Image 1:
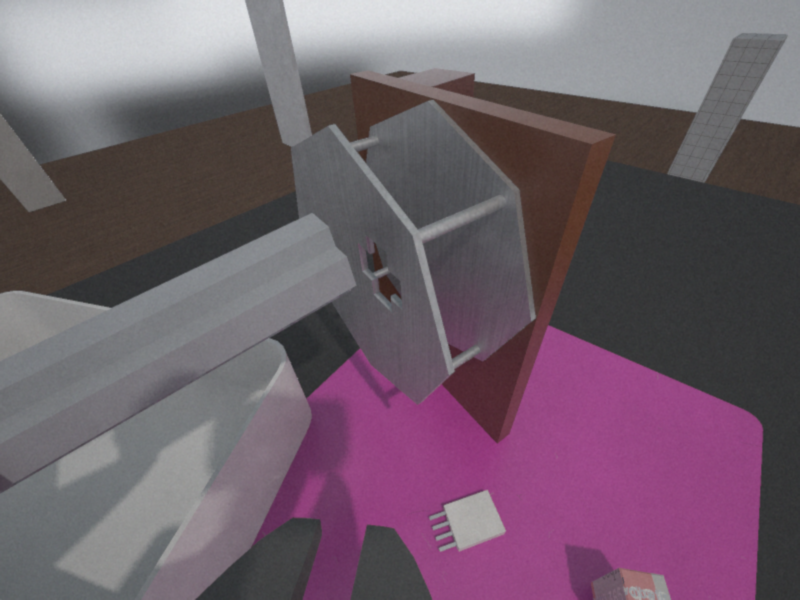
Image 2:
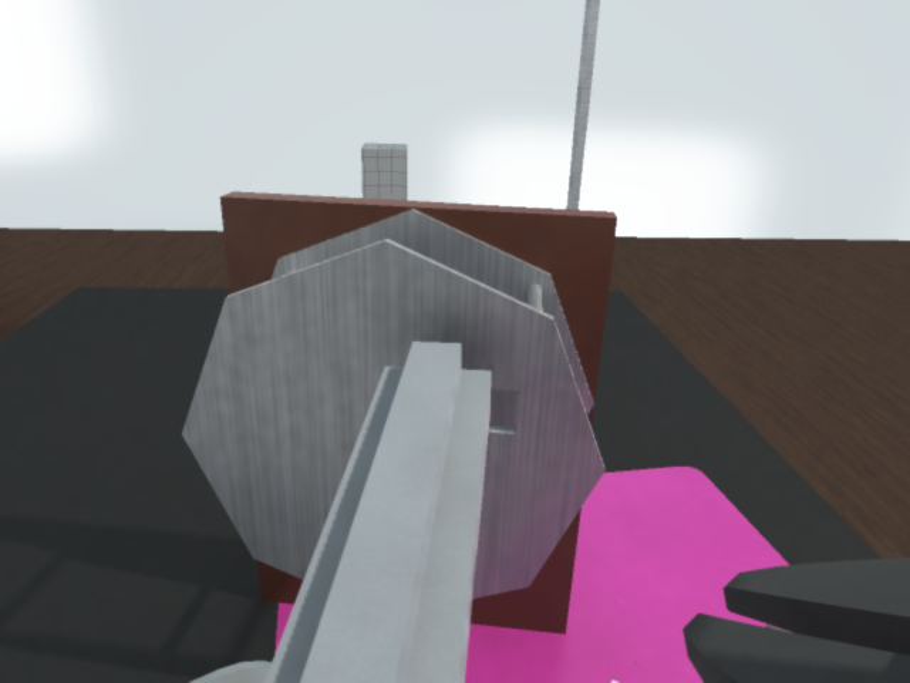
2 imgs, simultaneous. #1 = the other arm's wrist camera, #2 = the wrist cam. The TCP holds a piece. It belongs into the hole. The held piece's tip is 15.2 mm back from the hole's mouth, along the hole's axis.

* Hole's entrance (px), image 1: (379, 275)
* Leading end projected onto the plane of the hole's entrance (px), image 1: (366, 239)
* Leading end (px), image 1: (332, 253)
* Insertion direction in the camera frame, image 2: [0.11, -0.38, 0.92]
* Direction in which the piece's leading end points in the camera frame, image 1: [0.80, -0.50, 0.32]
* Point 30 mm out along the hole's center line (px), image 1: (312, 306)
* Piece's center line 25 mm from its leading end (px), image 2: (426, 441)
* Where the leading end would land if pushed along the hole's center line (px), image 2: (444, 366)
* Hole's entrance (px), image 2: (466, 409)
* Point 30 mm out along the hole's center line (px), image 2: (455, 460)
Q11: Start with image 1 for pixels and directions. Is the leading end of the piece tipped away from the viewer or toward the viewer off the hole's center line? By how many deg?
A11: 3° toward
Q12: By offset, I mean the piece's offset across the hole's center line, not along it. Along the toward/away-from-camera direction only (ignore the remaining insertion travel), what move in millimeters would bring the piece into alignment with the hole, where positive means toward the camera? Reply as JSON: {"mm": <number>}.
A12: {"mm": -3}
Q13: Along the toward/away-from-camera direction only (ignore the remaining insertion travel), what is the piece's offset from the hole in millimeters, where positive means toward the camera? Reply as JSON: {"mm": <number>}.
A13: {"mm": 3}
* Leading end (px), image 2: (438, 388)
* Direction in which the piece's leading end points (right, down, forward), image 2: [0.10, -0.47, 0.87]
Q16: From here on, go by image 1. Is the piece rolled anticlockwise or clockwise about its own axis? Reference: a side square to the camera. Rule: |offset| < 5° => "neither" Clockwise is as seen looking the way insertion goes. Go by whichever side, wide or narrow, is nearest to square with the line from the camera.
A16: Clockwise
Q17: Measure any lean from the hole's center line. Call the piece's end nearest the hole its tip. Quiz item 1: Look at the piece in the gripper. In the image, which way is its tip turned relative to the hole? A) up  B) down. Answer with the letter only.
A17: A
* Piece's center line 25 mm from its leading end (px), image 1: (272, 285)
